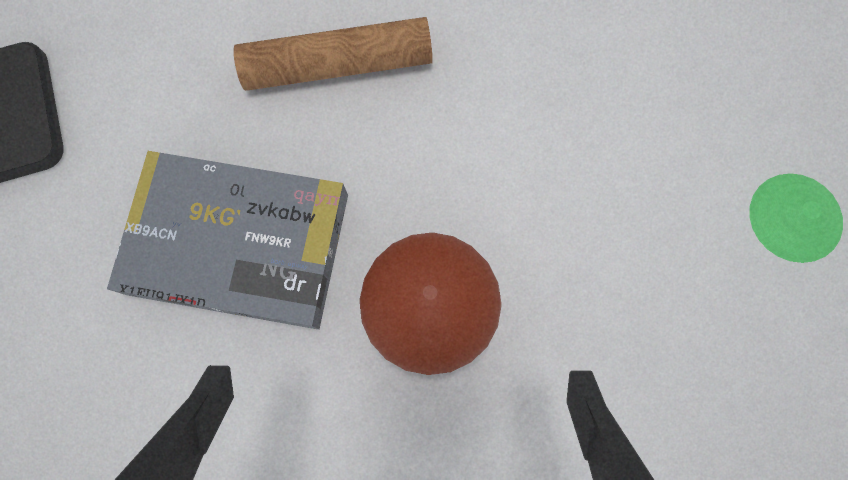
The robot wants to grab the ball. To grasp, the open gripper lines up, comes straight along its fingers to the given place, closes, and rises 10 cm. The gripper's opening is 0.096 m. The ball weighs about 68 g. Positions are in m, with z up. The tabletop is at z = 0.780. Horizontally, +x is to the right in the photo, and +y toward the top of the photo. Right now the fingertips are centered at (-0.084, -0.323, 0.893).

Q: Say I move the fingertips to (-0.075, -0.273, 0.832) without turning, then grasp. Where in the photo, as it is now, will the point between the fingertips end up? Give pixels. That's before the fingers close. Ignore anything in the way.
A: (429, 258)

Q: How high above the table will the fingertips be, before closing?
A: 0.052 m

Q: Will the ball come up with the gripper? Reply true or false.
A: false
